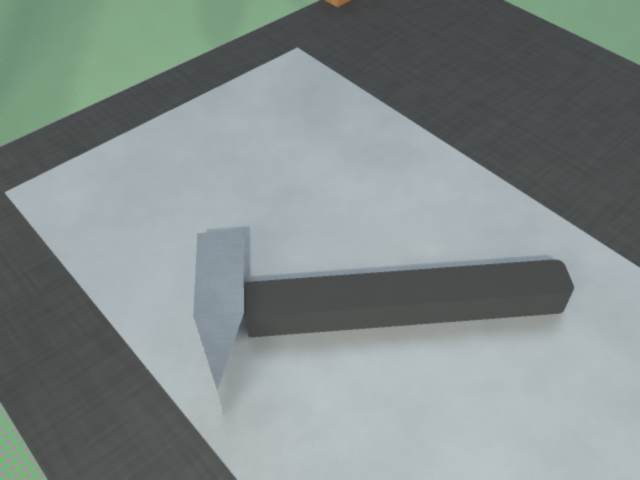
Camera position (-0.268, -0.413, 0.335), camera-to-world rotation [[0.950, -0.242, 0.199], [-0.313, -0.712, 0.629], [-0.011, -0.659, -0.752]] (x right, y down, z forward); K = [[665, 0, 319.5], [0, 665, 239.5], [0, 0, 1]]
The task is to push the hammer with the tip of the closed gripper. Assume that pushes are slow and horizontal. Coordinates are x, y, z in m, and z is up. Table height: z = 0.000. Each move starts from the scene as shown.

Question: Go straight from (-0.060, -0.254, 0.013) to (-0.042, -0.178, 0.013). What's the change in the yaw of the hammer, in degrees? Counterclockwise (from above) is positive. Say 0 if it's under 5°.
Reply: 17

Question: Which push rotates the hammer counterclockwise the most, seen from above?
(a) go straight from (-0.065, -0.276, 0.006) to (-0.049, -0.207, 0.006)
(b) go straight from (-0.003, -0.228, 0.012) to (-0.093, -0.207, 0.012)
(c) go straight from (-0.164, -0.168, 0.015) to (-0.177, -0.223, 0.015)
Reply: (a)

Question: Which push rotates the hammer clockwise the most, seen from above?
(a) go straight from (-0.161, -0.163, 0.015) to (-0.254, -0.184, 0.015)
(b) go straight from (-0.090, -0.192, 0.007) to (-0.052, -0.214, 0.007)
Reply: (a)

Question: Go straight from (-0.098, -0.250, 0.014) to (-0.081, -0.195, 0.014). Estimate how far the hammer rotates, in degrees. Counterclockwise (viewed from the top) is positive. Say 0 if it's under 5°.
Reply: 15

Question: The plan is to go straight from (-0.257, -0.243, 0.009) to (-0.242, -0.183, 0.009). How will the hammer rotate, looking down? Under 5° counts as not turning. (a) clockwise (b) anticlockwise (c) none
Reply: c

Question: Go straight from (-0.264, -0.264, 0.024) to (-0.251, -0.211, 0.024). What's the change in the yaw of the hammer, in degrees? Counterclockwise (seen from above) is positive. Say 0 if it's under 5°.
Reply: 0
